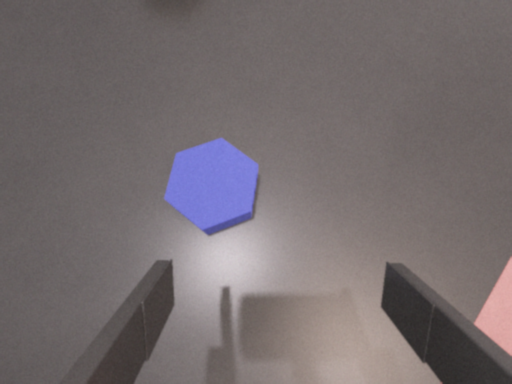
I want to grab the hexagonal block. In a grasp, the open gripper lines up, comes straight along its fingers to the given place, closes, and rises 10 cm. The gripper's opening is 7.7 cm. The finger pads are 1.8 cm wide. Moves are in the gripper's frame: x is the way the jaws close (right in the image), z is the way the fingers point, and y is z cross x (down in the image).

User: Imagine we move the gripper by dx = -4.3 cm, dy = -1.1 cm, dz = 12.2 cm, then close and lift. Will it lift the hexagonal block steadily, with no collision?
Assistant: Yes.

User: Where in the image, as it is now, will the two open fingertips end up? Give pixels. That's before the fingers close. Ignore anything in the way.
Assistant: (164, 188) and (259, 189)

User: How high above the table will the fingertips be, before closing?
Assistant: 2.1 cm

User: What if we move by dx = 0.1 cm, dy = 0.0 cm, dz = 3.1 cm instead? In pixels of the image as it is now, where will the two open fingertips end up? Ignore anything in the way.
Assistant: (194, 247) and (354, 249)

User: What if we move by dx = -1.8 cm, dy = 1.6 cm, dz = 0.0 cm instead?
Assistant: (128, 321) and (331, 323)

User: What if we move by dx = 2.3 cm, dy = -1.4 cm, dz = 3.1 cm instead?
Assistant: (240, 221) and (403, 223)

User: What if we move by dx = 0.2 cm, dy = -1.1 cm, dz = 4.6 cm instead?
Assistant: (202, 217) and (347, 219)

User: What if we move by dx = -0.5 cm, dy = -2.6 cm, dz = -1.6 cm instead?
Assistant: (136, 228) and (402, 232)

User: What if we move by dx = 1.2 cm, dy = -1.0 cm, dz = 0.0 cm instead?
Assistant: (206, 257) and (419, 259)

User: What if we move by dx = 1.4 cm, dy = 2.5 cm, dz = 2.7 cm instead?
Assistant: (221, 299) and (380, 301)

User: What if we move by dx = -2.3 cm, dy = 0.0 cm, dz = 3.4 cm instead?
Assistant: (147, 244) and (304, 246)
